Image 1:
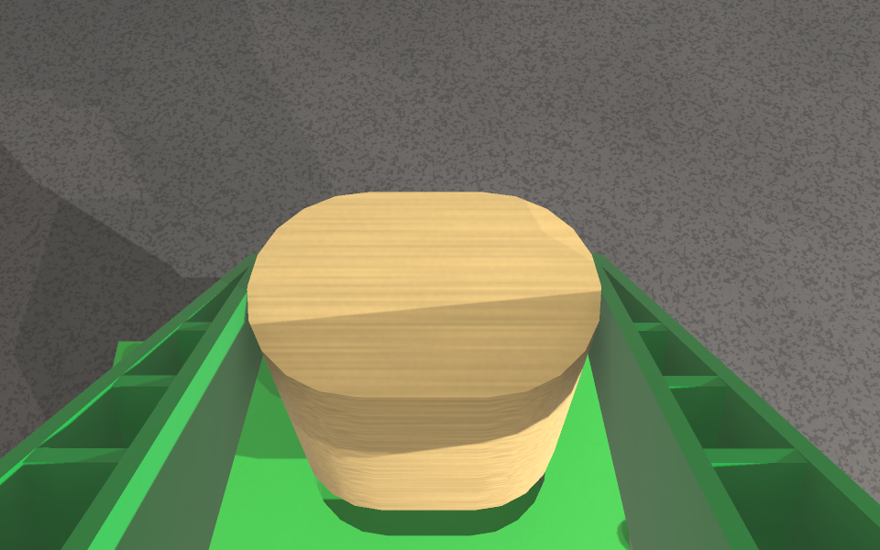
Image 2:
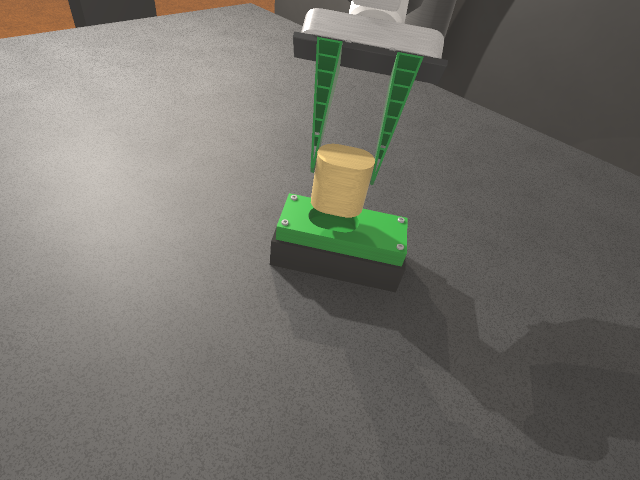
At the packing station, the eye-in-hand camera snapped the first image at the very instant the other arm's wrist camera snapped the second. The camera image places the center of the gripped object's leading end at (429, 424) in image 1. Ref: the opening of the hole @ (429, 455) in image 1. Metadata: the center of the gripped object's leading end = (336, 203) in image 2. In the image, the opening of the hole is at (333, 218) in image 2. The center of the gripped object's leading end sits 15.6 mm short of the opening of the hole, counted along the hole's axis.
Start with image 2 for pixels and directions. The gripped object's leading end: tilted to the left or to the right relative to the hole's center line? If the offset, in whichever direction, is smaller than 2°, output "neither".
neither
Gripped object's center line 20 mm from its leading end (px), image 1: (427, 374)
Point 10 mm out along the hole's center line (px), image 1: (428, 435)
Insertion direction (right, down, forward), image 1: [0.00, 0.52, 0.85]
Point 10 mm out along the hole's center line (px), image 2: (335, 209)
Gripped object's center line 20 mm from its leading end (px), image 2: (340, 183)
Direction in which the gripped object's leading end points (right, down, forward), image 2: [-0.11, 0.70, 0.70]
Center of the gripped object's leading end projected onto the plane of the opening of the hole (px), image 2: (333, 218)
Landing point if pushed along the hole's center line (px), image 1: (430, 456)
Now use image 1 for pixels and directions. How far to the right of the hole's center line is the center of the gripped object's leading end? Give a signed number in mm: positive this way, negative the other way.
0.1
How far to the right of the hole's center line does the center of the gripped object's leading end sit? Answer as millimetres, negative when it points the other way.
0.1
